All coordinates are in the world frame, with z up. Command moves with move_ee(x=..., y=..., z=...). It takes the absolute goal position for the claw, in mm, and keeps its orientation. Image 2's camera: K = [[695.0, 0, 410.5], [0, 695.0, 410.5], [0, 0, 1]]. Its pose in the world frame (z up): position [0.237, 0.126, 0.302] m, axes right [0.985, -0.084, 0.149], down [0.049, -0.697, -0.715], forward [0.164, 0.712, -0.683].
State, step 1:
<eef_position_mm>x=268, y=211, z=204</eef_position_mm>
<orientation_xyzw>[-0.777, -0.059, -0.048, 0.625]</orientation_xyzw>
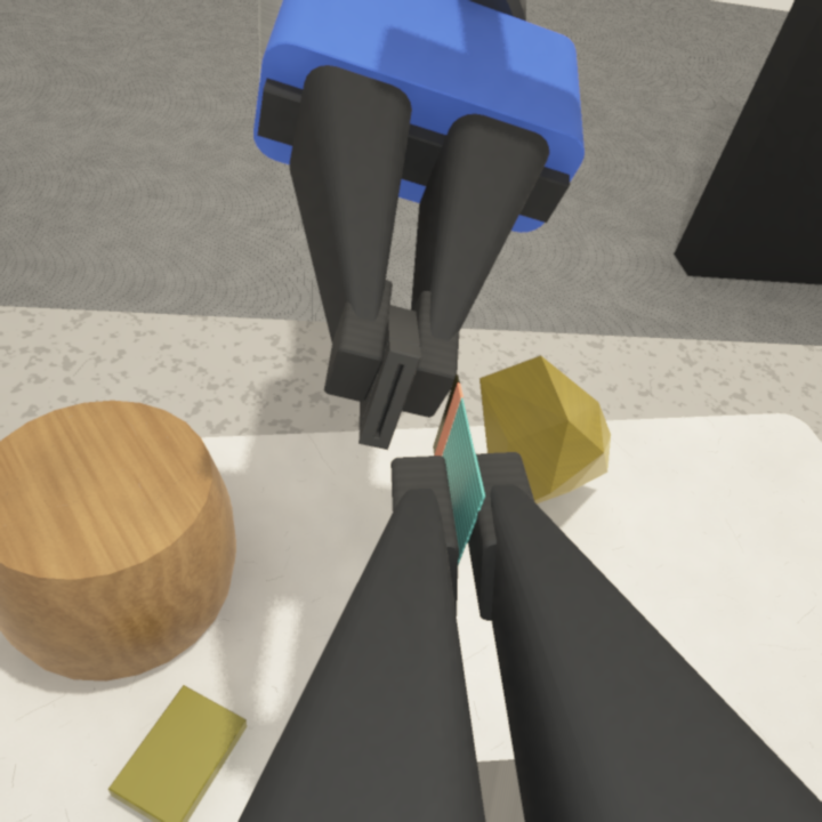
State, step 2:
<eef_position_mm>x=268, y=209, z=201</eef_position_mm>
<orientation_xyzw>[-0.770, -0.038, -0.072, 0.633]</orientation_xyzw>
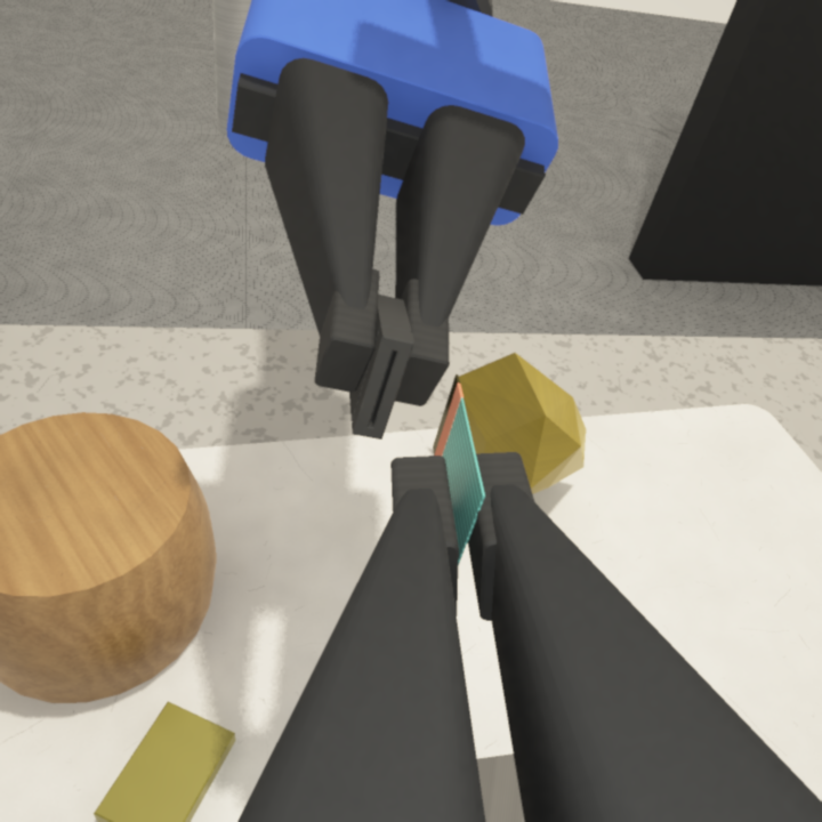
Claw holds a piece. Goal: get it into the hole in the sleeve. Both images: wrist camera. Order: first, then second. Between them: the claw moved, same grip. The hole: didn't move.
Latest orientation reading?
[-0.770, -0.038, -0.072, 0.633]

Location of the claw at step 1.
x=268, y=211, z=204
